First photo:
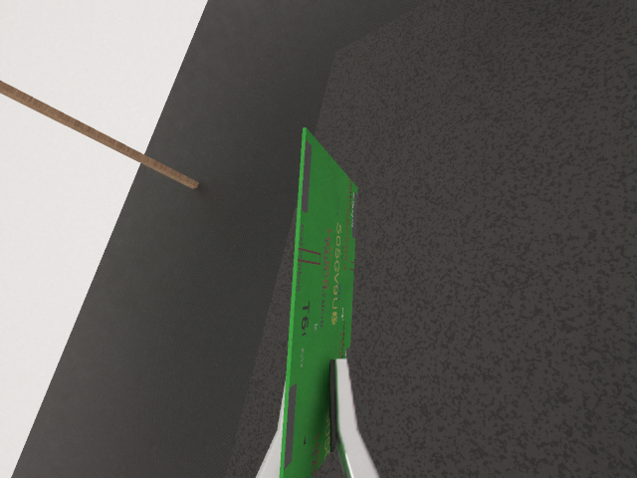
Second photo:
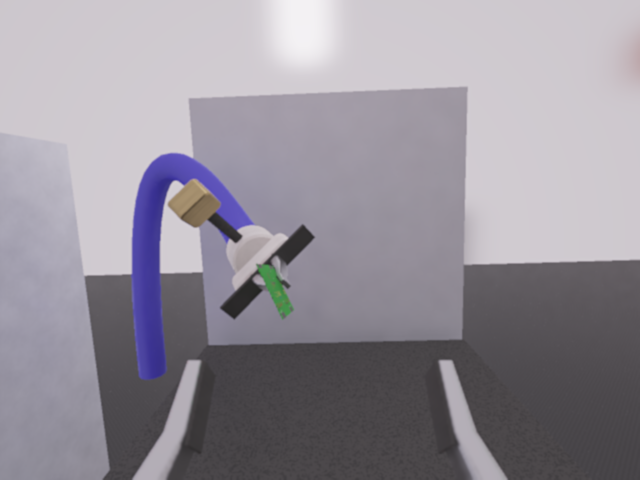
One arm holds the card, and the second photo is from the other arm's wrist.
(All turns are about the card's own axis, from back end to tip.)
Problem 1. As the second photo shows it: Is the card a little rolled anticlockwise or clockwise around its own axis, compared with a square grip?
Clockwise
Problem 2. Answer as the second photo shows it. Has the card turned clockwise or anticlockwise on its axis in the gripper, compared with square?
Clockwise
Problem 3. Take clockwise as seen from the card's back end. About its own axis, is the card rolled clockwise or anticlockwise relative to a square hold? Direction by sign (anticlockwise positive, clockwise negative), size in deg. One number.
19
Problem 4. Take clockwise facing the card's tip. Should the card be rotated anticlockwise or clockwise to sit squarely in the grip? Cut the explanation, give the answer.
Anticlockwise
